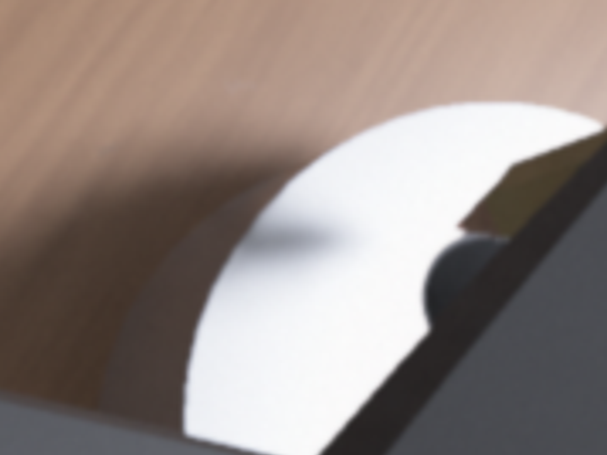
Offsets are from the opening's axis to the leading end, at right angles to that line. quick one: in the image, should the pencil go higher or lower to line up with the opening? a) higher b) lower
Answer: b
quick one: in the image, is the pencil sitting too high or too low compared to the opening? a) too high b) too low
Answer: a
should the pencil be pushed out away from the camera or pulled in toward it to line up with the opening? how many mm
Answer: pushed out away from the camera, 4.4 mm
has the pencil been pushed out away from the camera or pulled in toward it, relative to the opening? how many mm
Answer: pulled in toward the camera, 4.4 mm
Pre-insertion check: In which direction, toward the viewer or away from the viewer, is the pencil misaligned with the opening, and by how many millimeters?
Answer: Toward the viewer, 4.4 mm
